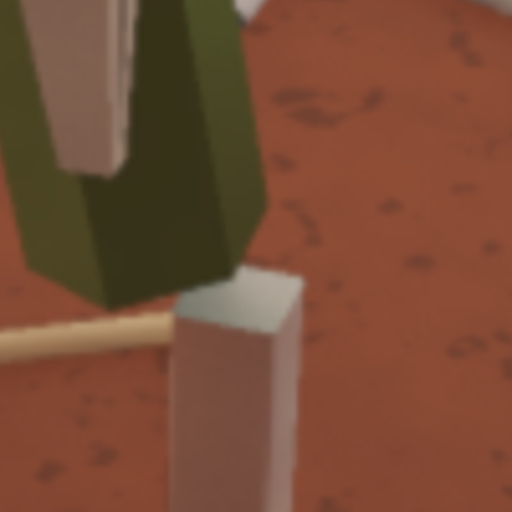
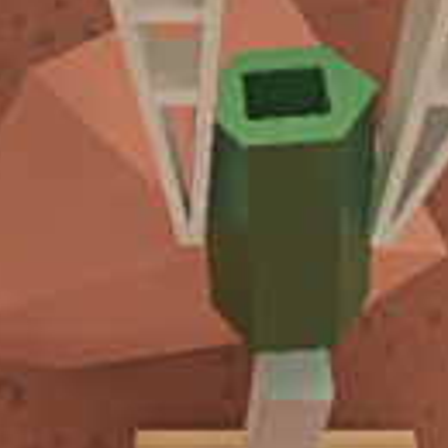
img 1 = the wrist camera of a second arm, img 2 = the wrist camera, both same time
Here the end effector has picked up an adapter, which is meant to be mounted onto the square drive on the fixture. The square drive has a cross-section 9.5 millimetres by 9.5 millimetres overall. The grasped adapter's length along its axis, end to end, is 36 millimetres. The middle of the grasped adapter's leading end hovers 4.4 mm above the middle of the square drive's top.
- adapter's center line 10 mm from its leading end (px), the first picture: [129, 143]
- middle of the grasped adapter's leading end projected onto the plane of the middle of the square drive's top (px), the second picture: [286, 319]
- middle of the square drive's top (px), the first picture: [237, 296]
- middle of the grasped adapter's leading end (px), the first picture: [148, 239]
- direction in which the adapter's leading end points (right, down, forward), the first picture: [0.20, 0.80, 0.56]
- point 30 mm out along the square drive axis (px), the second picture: [323, 232]
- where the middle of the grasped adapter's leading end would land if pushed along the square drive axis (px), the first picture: [147, 282]

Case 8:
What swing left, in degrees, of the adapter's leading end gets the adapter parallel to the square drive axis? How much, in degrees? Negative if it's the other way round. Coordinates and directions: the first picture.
10

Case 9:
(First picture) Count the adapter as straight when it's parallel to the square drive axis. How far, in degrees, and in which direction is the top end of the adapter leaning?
10° to the left
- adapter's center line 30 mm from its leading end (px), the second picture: [286, 130]
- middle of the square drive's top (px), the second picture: [295, 368]

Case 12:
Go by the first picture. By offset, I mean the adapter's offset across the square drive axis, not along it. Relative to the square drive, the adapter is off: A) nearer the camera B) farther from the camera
B

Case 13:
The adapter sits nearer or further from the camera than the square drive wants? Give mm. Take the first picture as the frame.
Further, 1.8 mm.
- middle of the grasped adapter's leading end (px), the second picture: [289, 301]

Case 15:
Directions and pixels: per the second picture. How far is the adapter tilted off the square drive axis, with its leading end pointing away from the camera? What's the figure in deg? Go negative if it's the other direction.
-7

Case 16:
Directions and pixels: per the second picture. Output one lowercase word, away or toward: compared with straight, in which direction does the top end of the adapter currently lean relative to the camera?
away

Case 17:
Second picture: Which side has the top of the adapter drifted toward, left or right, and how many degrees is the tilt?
Left, 8°

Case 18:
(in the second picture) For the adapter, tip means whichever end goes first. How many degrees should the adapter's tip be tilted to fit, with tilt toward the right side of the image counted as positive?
-8°
